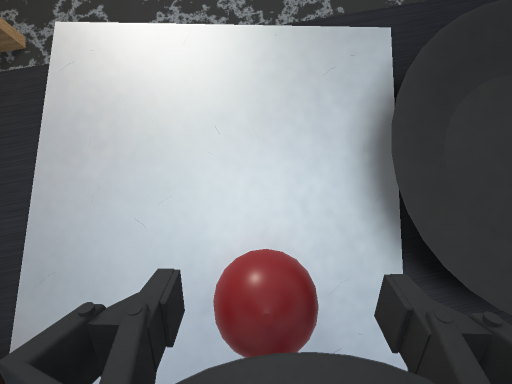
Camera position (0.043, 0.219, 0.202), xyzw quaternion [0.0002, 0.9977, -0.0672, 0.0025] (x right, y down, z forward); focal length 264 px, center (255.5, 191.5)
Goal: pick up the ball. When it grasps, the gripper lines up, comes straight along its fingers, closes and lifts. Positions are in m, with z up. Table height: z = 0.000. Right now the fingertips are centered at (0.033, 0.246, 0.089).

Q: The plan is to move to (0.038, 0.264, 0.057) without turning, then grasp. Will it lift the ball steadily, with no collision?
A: No

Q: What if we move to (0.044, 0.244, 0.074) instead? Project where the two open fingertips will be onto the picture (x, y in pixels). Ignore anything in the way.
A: (169, 278) and (339, 282)

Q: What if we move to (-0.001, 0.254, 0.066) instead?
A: (264, 297) and (427, 300)
